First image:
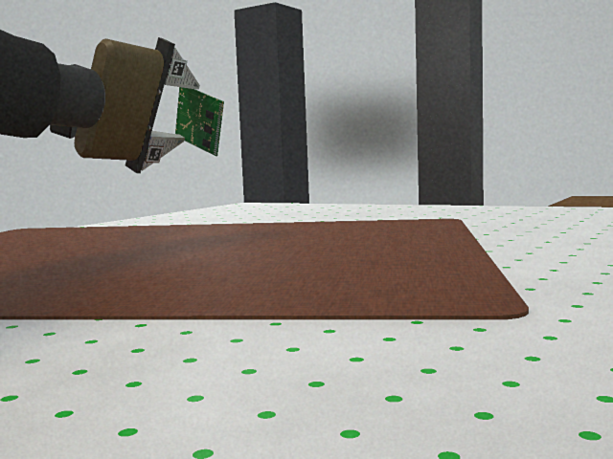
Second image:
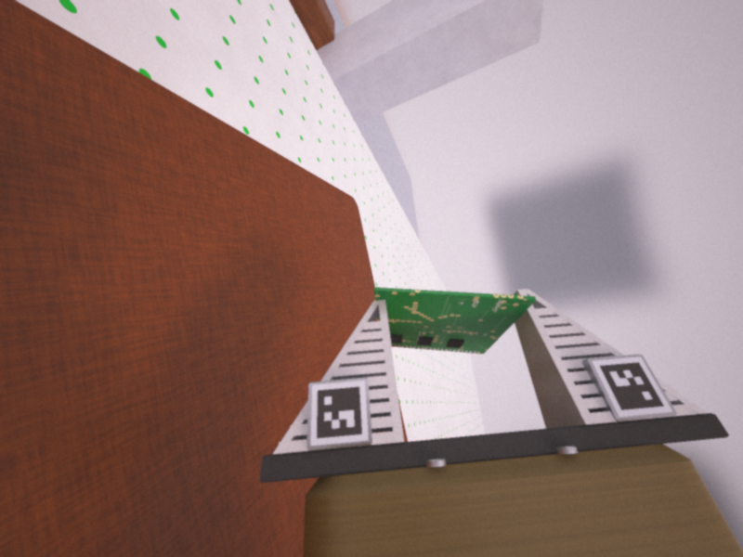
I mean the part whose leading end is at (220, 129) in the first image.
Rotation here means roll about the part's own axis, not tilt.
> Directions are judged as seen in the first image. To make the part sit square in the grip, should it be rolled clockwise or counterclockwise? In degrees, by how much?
Clockwise, 10°
